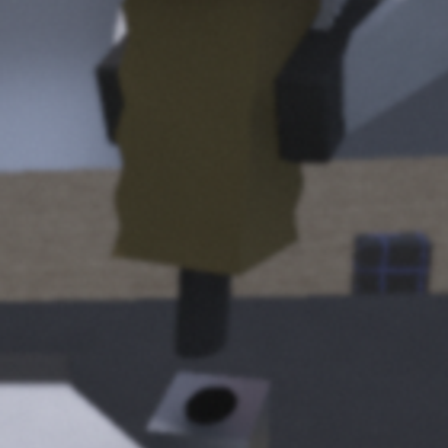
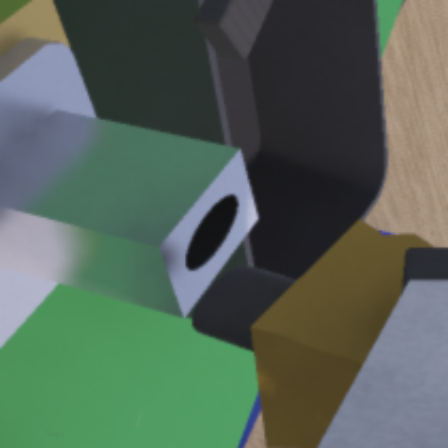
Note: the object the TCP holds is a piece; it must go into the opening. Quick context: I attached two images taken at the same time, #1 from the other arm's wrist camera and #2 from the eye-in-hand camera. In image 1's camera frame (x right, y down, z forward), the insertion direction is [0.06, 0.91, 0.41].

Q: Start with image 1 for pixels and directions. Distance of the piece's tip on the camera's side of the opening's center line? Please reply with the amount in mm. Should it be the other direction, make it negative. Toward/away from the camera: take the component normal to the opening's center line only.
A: -7.0
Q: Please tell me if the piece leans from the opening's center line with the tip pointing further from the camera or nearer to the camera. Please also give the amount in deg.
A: nearer, 4°
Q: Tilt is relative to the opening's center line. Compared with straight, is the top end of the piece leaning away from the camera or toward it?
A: Away
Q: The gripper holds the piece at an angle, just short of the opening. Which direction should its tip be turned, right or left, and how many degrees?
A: Right, 3 degrees
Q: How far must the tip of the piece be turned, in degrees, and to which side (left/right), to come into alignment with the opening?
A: 3 degrees, right
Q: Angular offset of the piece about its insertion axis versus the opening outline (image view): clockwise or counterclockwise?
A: clockwise
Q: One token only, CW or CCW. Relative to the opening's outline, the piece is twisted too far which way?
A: CW
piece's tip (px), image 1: [200, 346]
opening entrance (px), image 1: [211, 404]
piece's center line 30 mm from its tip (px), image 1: [218, 101]
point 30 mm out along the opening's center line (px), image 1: [216, 158]
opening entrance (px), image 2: [212, 231]
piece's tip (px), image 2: [221, 297]
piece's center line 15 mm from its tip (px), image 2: [334, 334]
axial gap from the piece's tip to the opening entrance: 4.6 mm
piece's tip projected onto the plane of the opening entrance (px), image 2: [186, 287]
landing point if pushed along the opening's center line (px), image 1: [200, 380]
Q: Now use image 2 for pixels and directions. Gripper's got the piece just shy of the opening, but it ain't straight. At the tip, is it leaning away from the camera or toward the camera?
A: Away
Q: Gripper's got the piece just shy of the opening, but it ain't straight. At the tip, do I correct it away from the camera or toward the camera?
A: Toward
